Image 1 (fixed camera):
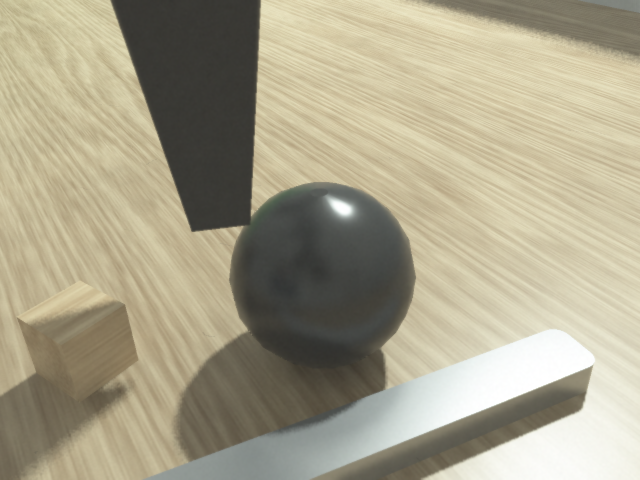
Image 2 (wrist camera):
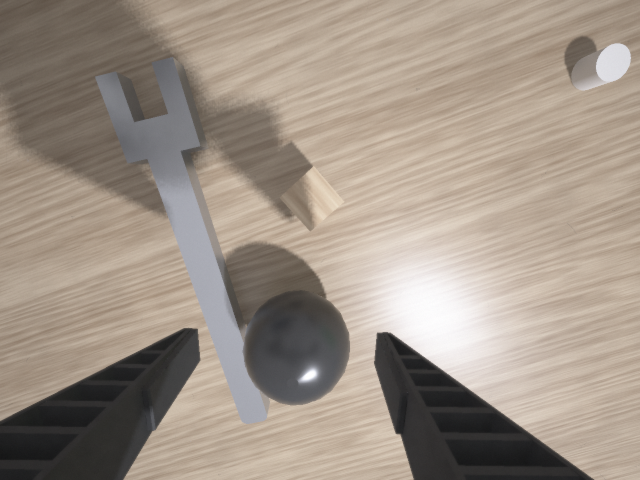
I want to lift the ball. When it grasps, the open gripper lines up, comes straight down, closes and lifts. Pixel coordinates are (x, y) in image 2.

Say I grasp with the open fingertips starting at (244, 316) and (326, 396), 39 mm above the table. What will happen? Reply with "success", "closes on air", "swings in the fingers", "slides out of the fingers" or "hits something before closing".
success
